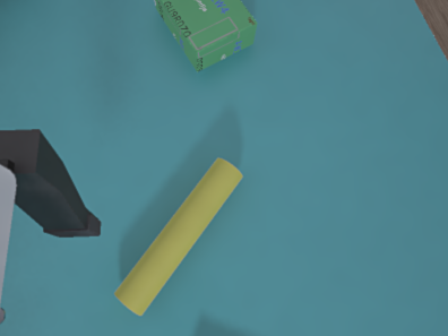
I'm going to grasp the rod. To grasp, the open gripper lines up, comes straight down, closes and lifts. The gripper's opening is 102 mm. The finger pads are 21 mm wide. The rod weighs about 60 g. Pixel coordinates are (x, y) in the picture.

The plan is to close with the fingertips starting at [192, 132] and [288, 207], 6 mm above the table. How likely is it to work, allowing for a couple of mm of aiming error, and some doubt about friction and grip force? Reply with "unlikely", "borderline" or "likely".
likely
